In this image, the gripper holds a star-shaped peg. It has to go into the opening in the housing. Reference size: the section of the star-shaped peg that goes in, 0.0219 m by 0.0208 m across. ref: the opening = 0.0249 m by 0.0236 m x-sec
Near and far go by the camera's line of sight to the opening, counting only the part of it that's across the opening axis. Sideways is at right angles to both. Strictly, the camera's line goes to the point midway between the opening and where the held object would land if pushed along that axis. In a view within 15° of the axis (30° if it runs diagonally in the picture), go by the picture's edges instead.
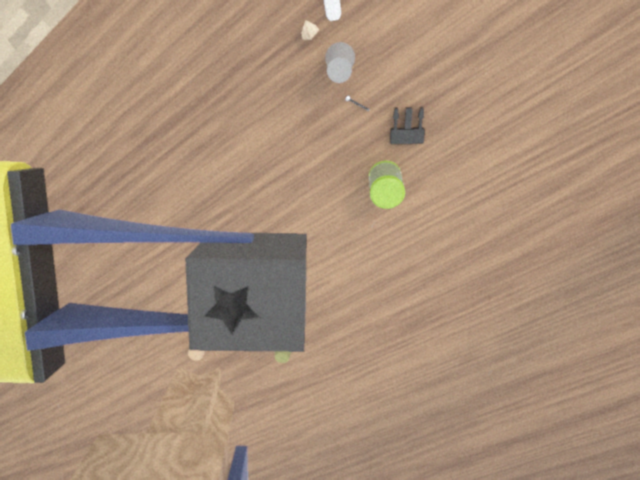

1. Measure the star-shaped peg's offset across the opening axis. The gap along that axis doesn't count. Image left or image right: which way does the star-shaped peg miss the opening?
Image right

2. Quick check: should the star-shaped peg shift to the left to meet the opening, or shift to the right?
It should shift to the left.

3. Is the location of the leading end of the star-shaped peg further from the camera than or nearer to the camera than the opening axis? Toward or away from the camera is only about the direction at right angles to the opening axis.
further

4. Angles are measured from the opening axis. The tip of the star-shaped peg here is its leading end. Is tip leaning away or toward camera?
away

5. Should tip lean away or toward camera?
toward

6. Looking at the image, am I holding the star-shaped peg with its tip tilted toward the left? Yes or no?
Yes

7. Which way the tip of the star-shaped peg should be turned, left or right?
It should be turned to the right.
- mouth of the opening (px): [231, 308]
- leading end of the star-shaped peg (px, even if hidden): [201, 391]
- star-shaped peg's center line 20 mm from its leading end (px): [188, 428]
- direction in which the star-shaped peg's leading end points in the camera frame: [-0.06, -0.21, 0.98]
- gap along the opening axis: 61 mm
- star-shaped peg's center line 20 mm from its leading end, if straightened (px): [185, 429]
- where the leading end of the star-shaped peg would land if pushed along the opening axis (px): [231, 318]
